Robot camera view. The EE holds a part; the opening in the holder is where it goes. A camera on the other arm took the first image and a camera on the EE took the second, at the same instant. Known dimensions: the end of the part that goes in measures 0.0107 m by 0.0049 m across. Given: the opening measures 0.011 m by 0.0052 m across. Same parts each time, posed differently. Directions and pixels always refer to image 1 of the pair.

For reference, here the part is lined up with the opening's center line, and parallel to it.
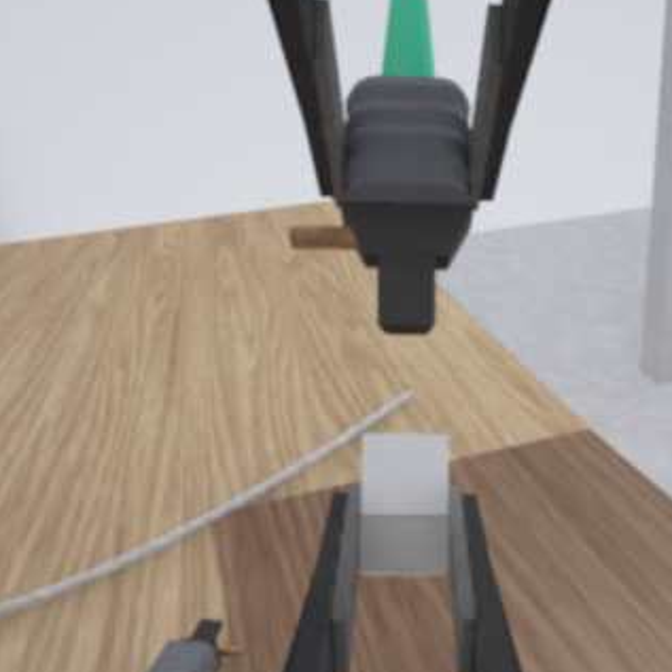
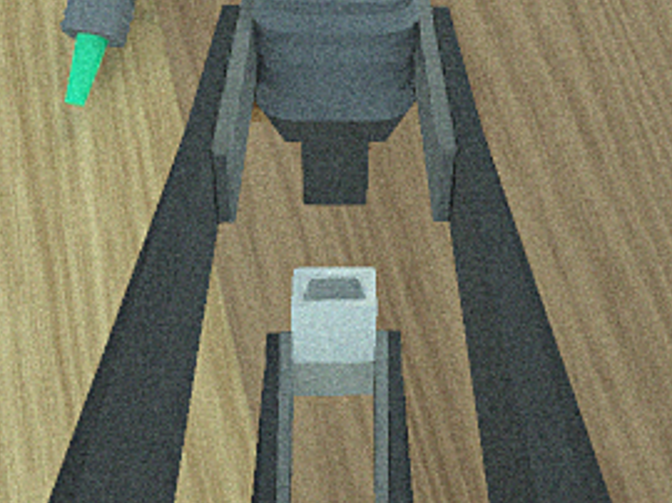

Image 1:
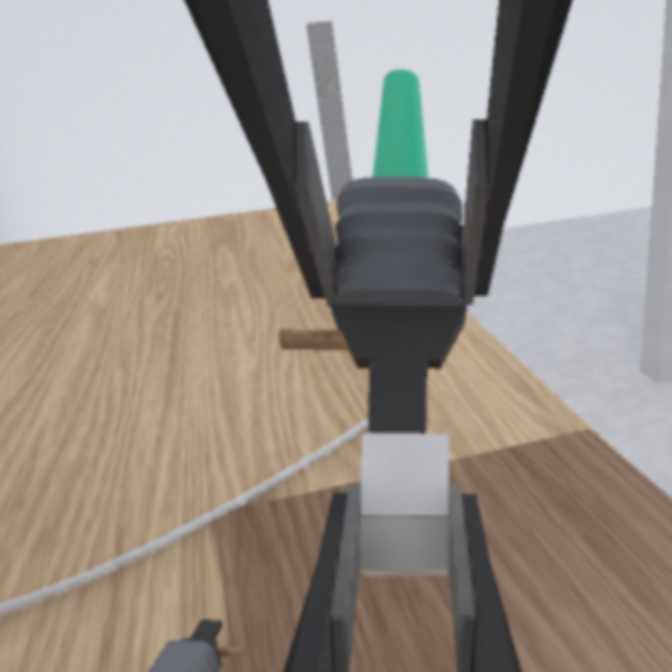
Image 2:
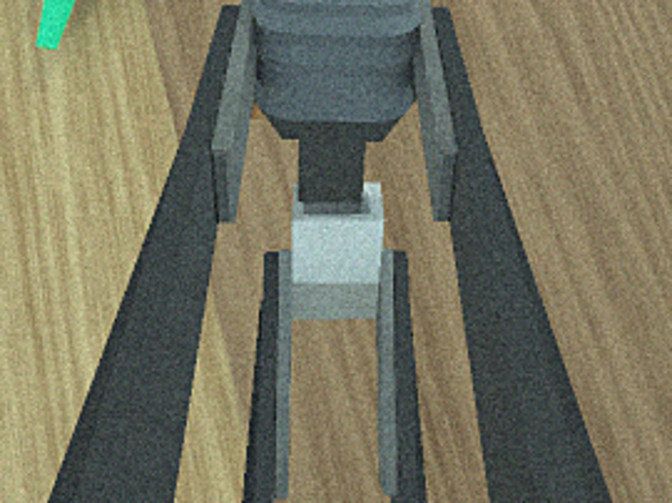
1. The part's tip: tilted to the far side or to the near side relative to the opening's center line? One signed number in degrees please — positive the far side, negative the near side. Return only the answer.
0

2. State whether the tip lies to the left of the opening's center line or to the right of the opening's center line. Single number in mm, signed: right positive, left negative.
-1

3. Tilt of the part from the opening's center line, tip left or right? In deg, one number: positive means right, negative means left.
0

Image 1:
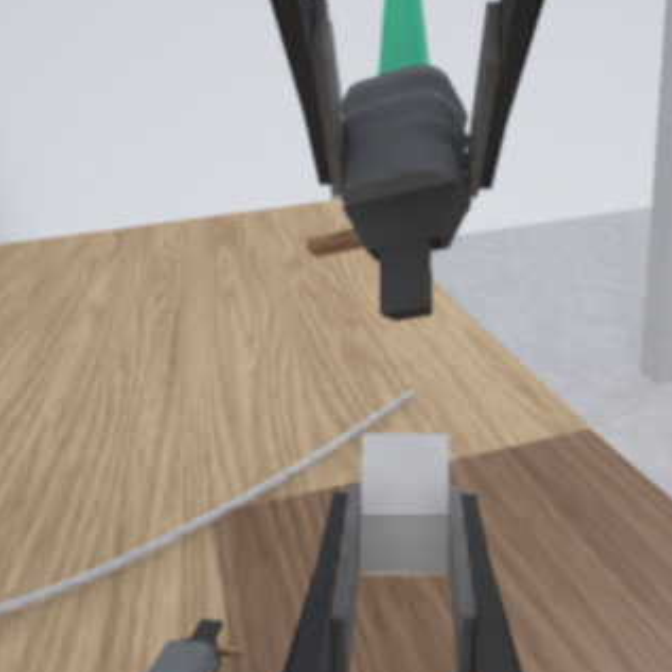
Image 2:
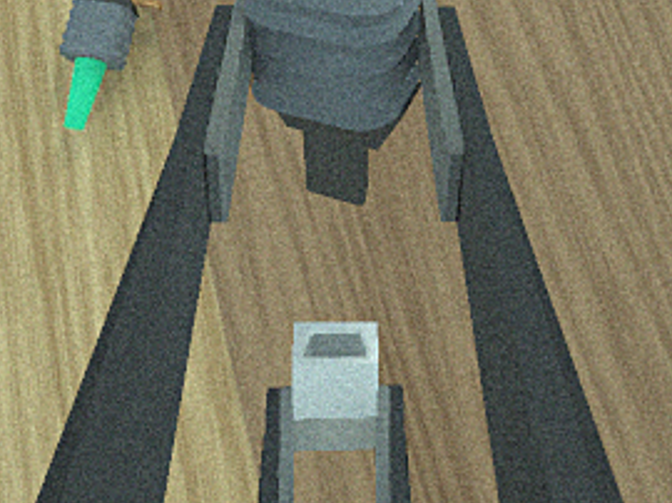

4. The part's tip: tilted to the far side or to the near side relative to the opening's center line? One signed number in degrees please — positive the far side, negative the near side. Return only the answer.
3

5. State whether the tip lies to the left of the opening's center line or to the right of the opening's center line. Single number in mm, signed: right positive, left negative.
0

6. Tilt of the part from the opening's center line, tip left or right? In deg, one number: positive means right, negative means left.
1

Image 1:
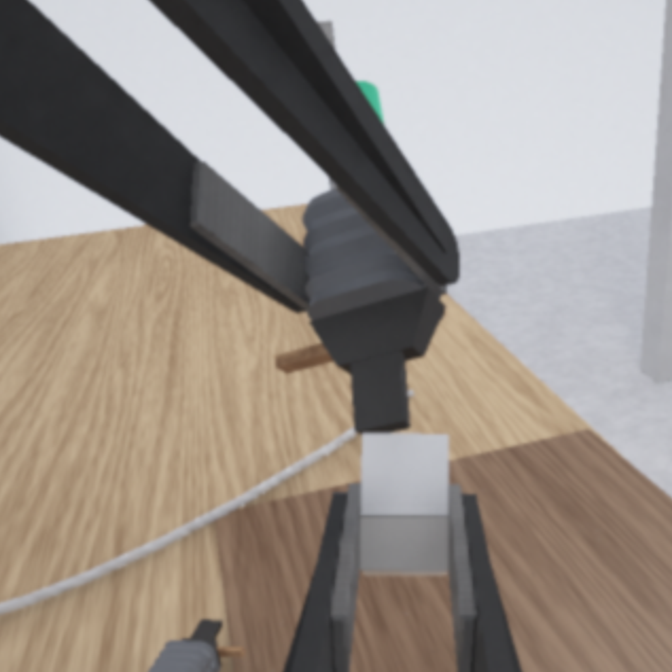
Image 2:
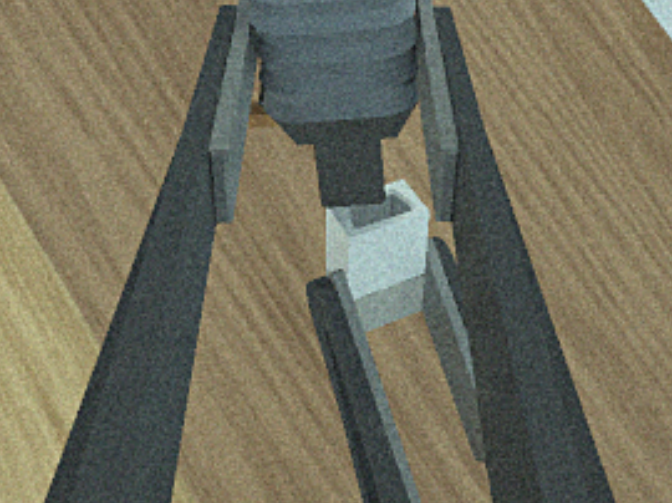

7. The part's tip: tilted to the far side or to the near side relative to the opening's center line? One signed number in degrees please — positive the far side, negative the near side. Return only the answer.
-3

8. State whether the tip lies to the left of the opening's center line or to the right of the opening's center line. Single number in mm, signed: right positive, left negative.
-4

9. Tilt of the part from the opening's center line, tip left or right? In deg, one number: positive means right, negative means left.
5

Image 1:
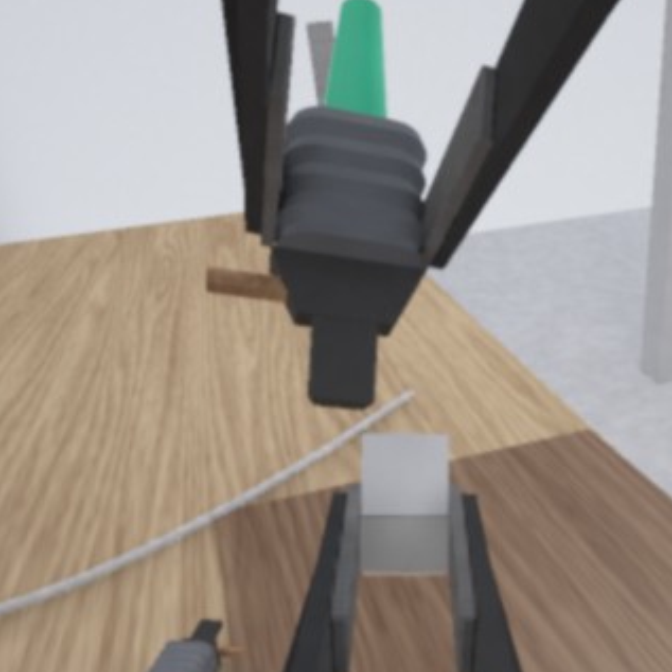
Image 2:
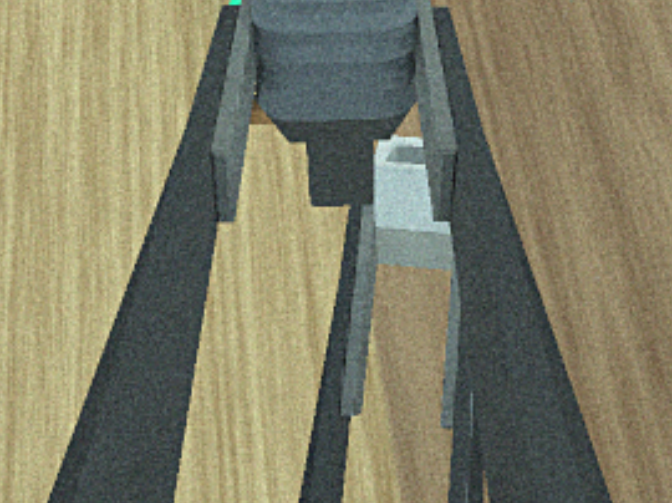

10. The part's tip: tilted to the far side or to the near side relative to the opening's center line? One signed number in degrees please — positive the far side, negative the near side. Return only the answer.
0

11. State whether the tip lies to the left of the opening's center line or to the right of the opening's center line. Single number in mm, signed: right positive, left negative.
-11

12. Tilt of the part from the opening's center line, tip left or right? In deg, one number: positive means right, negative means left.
-2

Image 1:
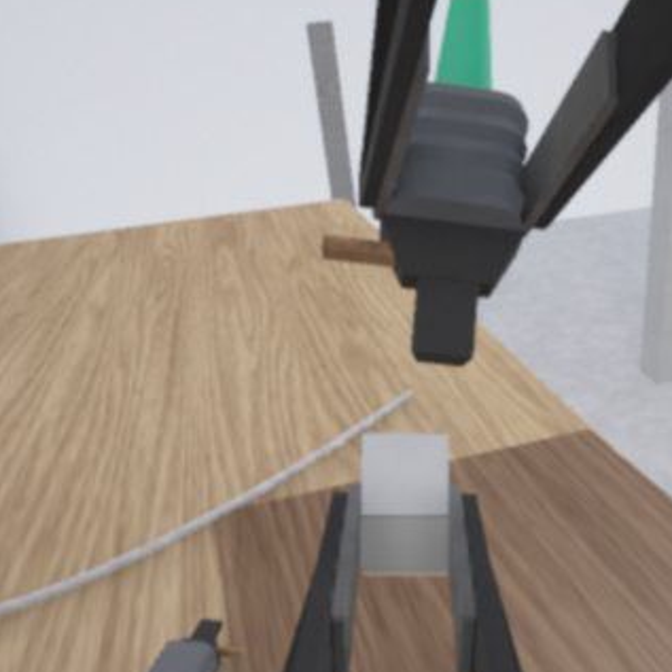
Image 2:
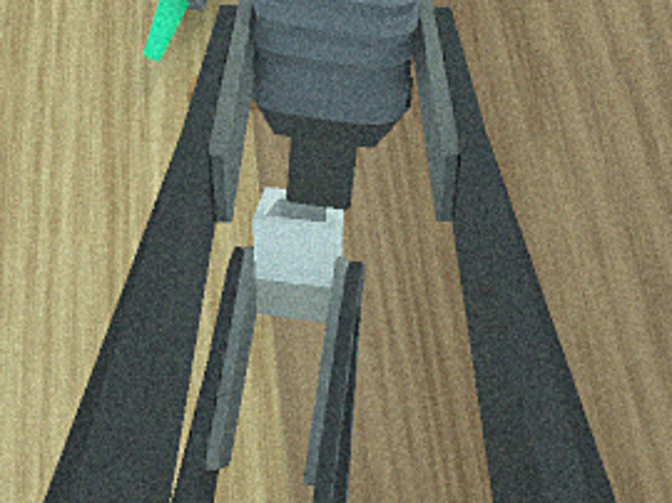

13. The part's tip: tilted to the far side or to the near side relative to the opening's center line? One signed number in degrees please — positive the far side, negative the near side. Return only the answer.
-1

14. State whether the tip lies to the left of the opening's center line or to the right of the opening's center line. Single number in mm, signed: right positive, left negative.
6

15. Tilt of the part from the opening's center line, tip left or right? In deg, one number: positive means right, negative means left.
-4
